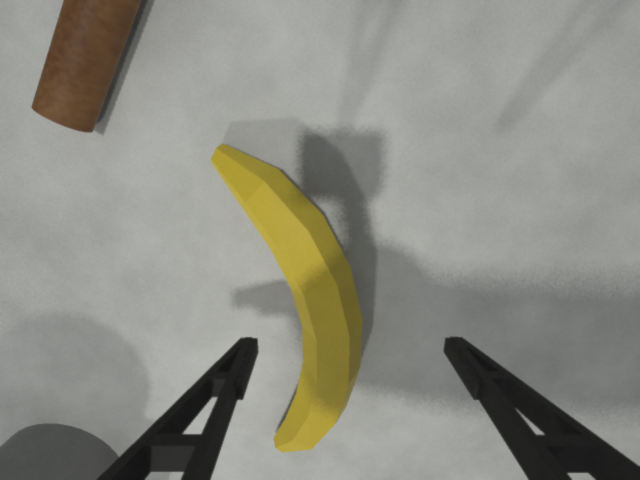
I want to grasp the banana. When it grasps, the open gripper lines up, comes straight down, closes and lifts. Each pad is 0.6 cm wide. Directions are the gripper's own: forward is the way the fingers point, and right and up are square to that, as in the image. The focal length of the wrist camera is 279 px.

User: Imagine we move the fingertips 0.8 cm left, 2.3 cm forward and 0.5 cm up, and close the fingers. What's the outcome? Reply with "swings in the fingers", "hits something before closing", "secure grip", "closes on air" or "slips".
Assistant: closes on air

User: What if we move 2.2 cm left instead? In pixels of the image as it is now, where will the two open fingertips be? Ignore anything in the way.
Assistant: [196, 344] and [380, 344]

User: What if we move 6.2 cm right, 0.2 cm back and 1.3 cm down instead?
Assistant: [432, 379] and [616, 379]

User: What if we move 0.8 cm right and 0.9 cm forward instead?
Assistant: [285, 328] and [454, 328]
